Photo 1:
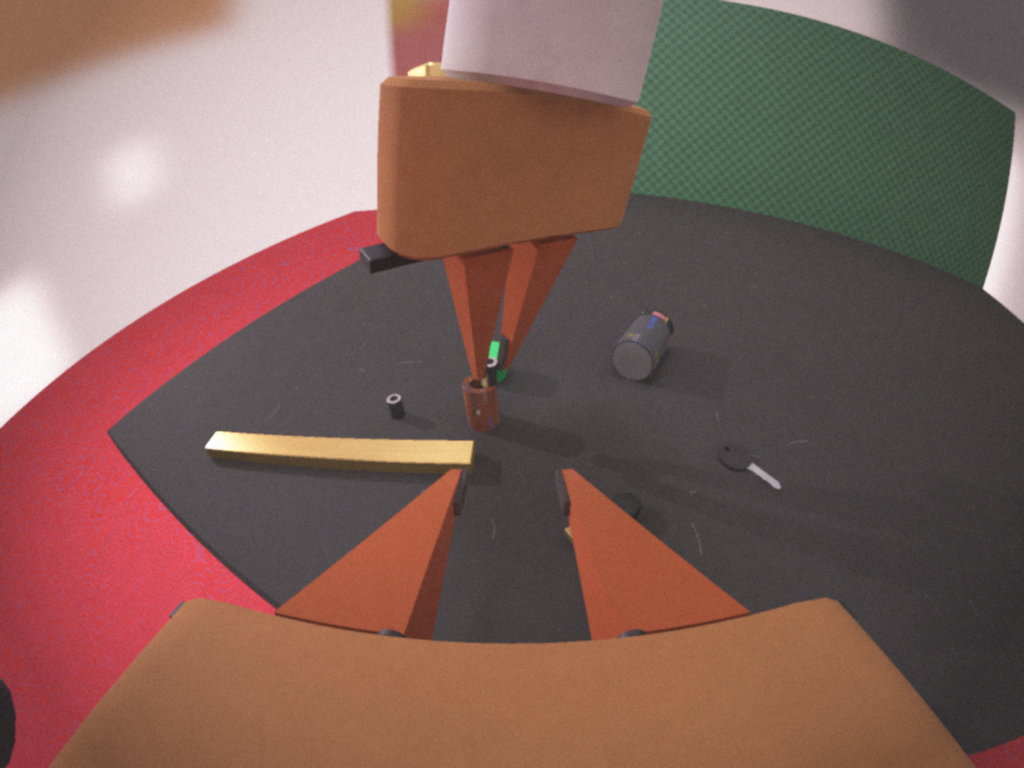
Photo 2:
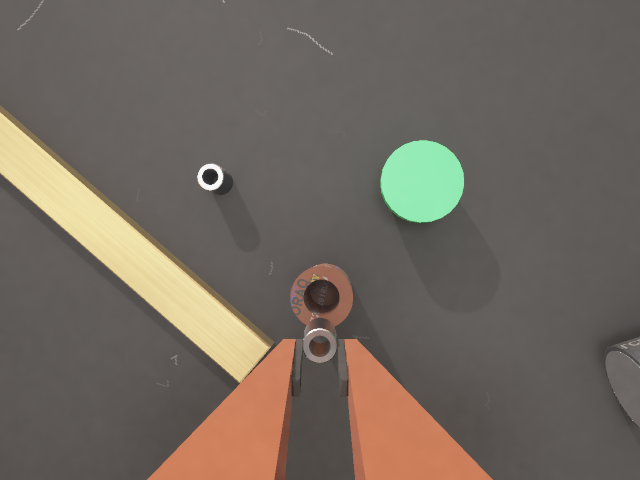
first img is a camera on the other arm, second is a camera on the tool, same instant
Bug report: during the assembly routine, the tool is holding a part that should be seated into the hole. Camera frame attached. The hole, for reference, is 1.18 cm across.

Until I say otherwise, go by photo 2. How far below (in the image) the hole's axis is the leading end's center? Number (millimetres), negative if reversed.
+10.5
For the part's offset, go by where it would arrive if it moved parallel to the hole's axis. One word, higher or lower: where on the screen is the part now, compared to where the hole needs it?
lower
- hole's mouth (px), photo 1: (479, 383)
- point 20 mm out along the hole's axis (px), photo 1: (476, 354)
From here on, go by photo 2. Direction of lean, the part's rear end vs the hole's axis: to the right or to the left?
right
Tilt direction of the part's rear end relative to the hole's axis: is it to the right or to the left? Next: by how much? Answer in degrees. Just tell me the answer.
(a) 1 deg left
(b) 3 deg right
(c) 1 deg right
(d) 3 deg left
b
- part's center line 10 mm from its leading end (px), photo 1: (488, 367)
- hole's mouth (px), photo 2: (321, 297)
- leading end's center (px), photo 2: (320, 333)
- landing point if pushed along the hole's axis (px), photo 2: (321, 330)
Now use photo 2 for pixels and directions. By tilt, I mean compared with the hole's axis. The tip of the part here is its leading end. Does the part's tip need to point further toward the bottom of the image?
Yes
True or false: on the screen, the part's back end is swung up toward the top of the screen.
False
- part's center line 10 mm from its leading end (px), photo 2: (320, 342)
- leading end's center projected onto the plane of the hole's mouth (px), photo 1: (489, 391)
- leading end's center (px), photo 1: (488, 382)
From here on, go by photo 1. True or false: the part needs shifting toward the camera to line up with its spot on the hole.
False
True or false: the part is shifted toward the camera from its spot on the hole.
True
